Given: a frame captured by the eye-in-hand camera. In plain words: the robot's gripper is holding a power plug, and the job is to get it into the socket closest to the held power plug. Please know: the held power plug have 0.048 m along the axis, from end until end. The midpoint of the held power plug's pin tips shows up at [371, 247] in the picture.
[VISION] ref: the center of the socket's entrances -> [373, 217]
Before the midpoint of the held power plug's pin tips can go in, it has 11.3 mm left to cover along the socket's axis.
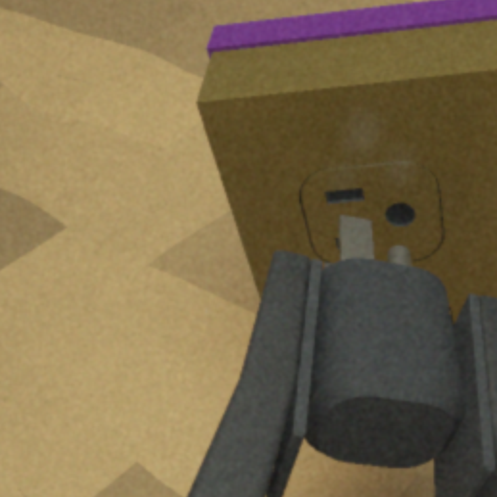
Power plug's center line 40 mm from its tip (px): [382, 398]
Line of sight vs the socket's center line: 38°
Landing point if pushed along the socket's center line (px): [372, 213]
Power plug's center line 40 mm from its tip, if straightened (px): [365, 399]

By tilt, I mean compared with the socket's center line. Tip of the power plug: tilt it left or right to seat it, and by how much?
Right by 4°

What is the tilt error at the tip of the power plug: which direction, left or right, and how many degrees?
Left, 4°

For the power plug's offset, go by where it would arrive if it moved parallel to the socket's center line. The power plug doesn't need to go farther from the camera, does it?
Yes, it does.

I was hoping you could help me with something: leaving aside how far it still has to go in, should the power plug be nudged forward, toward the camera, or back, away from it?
back

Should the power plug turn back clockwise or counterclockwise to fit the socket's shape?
counterclockwise

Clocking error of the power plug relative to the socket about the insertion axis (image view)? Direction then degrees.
CW 24 deg
